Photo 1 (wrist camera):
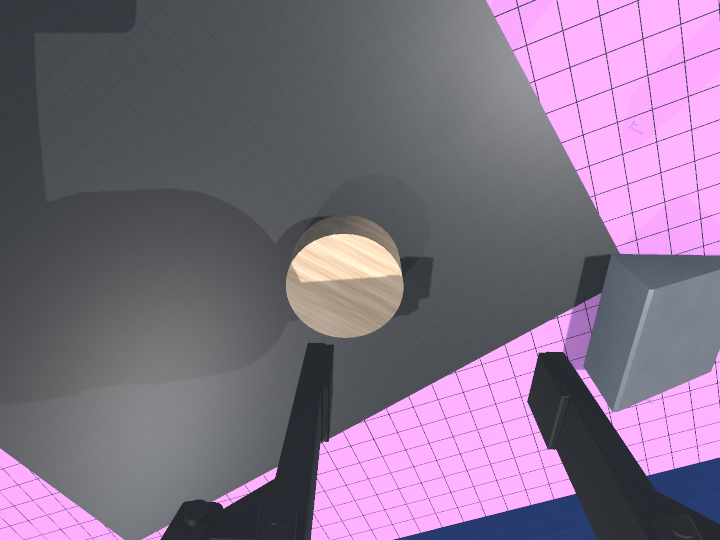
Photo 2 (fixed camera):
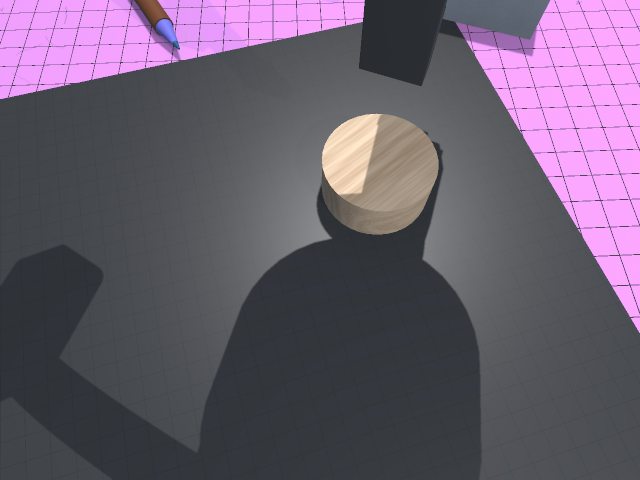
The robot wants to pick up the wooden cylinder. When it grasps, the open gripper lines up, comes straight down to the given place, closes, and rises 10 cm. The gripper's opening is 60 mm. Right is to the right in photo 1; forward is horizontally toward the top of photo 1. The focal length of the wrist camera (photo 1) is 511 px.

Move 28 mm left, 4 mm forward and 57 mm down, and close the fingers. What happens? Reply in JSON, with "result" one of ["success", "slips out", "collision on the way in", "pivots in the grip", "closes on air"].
{"result": "success"}

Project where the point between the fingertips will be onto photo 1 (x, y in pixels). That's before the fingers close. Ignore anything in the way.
(344, 276)

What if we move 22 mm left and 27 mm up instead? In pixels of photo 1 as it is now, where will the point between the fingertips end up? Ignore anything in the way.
(359, 439)

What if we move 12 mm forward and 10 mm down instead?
(431, 322)
